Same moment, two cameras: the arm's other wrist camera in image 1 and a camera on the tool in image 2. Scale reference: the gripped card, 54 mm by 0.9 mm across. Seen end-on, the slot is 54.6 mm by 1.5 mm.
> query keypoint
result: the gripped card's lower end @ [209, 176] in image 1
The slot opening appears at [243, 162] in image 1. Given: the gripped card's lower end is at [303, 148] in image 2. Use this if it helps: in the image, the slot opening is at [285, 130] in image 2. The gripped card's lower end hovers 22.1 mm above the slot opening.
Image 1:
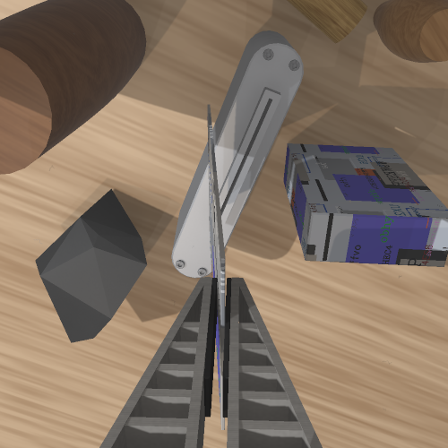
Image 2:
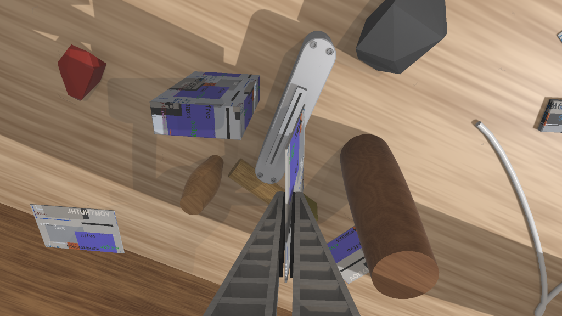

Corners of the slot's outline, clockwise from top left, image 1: [268, 100], [271, 101], [220, 218], [216, 217]
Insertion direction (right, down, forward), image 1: [0.03, -0.43, 0.90]
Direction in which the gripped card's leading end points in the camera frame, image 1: [-0.03, -0.54, 0.84]
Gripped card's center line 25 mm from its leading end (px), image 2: [300, 162]
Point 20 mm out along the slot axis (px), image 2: [282, 142]
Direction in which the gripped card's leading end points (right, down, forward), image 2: [0.14, -0.33, 0.93]
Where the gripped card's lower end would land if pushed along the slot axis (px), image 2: [304, 134]
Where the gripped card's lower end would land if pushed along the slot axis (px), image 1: [211, 156]

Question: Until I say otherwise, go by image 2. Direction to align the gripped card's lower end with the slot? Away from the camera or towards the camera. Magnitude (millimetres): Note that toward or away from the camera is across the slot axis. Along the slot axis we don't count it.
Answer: 1.4 mm towards

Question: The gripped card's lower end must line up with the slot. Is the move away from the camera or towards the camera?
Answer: Towards

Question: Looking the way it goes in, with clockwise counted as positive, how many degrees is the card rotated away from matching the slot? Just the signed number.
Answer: -22.0

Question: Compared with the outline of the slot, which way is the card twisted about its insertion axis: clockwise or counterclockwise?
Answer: It's twisted counterclockwise.

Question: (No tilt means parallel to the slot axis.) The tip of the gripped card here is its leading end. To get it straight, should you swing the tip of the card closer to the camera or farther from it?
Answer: closer

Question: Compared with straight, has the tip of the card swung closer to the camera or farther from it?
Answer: farther

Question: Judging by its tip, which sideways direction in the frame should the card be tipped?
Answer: Left

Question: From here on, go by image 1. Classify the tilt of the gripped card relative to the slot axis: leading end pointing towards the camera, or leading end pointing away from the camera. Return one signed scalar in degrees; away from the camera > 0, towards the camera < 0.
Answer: -7.2

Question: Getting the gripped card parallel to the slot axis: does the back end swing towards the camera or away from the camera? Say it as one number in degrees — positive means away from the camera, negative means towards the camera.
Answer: -7.2
